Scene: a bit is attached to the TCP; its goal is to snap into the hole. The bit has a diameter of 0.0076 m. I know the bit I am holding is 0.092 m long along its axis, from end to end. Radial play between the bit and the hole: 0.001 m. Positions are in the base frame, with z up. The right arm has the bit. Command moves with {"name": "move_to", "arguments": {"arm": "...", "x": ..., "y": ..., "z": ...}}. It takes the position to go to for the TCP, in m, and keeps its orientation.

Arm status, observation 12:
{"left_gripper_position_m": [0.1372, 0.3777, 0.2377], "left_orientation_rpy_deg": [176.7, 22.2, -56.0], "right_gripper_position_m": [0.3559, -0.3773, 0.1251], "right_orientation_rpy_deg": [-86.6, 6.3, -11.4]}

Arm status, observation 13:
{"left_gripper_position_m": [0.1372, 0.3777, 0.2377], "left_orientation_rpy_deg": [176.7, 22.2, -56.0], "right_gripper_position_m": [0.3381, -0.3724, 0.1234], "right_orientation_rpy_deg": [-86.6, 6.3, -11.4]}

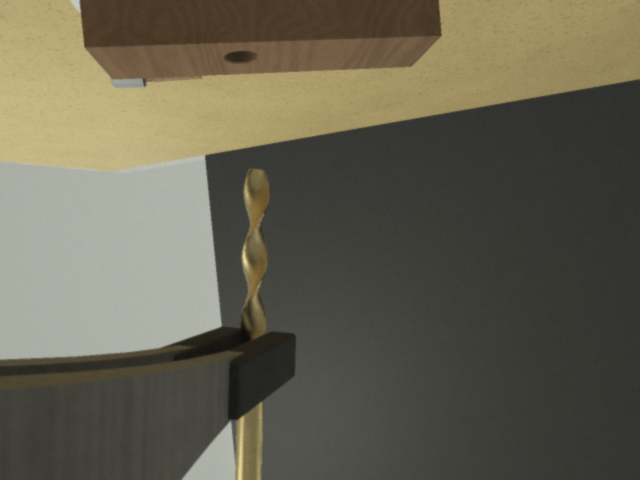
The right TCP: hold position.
{"name": "move_to", "arguments": {"arm": "right", "x": 0.3381, "y": -0.3724, "z": 0.1234}}

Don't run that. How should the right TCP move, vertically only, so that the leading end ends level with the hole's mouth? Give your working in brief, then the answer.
Now at [0.3381, -0.3724, 0.1234]
Move by [0.0000, 0.0000, -0.0335]
x: 0.3381 + 0.0000 = 0.3381
y: -0.3724 + 0.0000 = -0.3724
z: 0.1234 - 0.0335 = 0.0899
Answer: {"name": "move_to", "arguments": {"arm": "right", "x": 0.3381, "y": -0.3724, "z": 0.0899}}

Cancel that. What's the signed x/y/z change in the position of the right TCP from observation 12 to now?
[-0.0178, 0.0049, -0.0017]
